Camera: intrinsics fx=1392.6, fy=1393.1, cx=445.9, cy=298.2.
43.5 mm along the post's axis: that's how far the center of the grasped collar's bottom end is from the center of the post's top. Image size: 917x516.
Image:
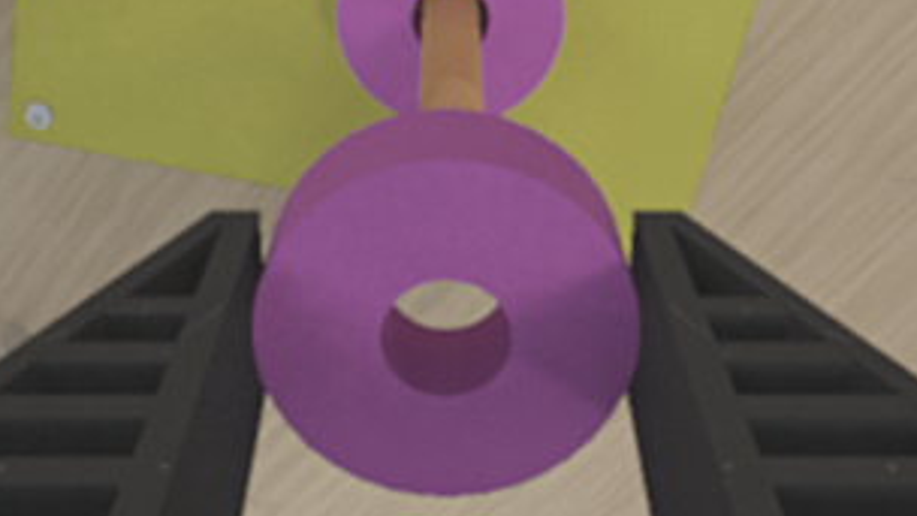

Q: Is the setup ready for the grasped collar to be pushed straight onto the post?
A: Yes. It's lined up and straight, so push it straight on.
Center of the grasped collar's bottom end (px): (446, 275)
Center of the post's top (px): (451, 112)
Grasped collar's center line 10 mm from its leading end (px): (446, 325)
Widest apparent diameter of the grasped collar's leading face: 354 px
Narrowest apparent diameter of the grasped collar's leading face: 315 px
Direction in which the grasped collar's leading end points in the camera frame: [0.00, -0.47, 0.88]
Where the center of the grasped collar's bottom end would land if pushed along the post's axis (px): (446, 115)
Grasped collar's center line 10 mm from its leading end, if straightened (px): (446, 325)
